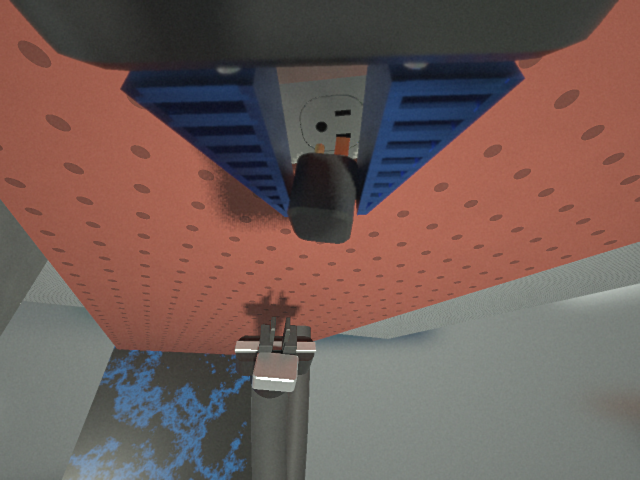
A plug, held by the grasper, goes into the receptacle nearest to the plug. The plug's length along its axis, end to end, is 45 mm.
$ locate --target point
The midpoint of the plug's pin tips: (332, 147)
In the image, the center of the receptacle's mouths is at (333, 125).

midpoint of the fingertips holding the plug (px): (325, 200)
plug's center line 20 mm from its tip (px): (327, 181)
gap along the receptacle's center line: 14 mm
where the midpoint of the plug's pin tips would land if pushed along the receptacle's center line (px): (331, 129)
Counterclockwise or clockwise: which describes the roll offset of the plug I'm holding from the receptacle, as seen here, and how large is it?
Clockwise, 4°.
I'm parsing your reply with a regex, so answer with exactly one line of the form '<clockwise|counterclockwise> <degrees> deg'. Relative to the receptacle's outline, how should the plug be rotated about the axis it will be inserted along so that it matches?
counterclockwise 4 deg
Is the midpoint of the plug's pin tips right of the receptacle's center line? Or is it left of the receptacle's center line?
left
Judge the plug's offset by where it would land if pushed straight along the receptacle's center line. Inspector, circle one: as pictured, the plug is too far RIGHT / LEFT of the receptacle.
Left
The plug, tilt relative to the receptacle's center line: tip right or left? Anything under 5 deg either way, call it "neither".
right
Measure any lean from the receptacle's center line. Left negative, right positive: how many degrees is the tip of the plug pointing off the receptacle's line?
8°
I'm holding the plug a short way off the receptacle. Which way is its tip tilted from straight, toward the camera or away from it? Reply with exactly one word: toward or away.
toward
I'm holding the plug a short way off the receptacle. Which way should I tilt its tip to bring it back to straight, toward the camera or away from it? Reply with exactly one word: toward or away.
away
